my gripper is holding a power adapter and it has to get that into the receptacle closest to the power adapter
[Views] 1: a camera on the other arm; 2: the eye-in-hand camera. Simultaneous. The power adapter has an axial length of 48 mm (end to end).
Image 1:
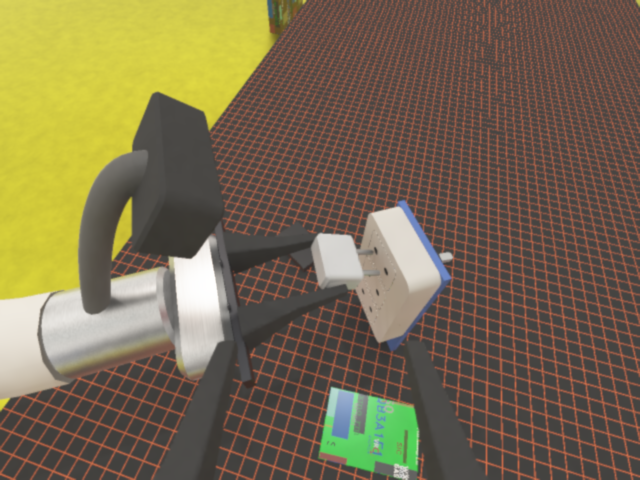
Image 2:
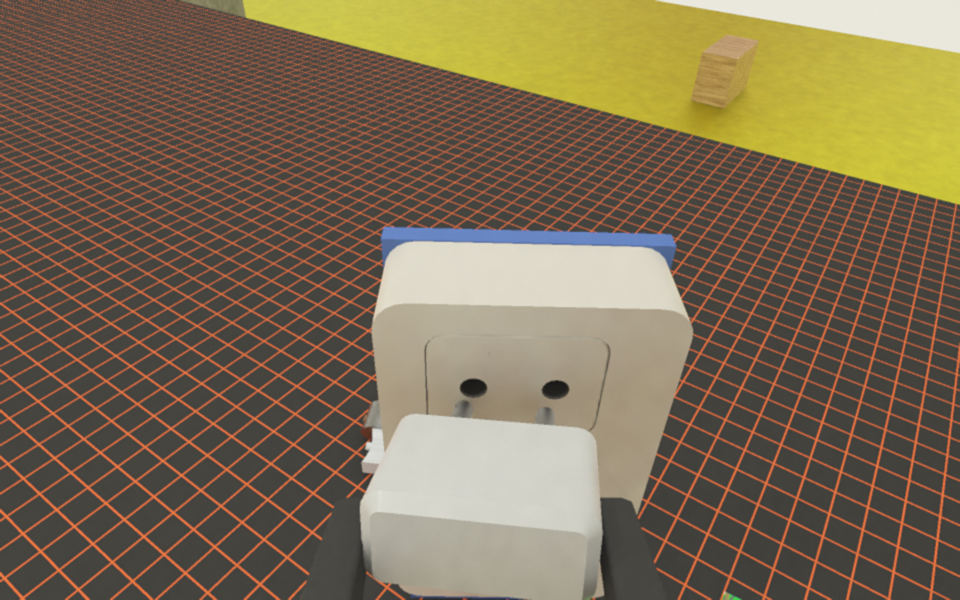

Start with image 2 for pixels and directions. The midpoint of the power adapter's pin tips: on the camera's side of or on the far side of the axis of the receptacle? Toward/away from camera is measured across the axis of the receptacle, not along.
far side
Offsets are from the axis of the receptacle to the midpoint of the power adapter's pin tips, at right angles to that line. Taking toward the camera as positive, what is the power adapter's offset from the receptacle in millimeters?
-4 mm
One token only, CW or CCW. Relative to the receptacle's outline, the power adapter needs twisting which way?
CW
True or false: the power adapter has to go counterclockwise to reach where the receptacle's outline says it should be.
False.
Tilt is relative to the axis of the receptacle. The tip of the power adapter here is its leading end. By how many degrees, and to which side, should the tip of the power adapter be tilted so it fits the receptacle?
6° to the left
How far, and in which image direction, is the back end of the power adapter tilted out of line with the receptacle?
6° to the left
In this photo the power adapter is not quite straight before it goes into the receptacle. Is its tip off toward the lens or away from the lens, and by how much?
Away from the lens, 19°
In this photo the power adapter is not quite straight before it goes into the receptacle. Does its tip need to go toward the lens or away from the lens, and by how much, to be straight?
Toward the lens, 19°
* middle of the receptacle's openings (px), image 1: (380, 260)
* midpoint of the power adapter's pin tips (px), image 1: (375, 262)
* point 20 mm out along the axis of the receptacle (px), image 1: (356, 267)
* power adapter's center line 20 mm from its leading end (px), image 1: (352, 261)
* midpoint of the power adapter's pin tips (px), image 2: (504, 410)
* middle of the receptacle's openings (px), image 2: (514, 389)
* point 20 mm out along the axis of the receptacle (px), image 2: (518, 459)
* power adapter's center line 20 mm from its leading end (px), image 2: (495, 459)
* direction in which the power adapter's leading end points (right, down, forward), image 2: [0.13, -0.34, 0.93]
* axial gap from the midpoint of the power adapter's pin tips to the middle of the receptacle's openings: 3 mm
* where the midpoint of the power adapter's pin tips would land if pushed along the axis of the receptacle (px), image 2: (504, 402)
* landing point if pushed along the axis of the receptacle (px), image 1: (378, 261)
